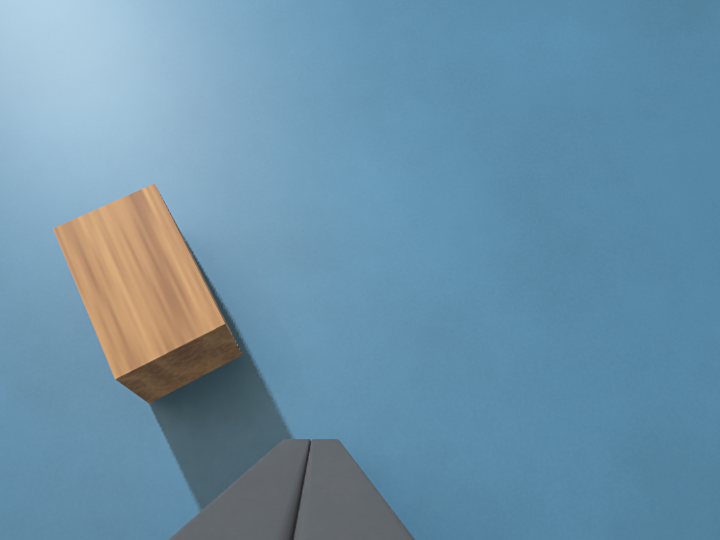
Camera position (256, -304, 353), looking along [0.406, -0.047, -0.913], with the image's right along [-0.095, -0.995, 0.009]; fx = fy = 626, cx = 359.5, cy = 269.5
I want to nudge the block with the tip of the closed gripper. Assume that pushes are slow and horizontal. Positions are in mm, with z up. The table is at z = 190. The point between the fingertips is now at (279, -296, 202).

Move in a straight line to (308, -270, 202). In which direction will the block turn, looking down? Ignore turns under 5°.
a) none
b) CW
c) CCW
a

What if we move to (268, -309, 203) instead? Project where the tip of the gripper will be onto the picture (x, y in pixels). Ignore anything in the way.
(372, 489)

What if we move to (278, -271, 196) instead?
(206, 467)
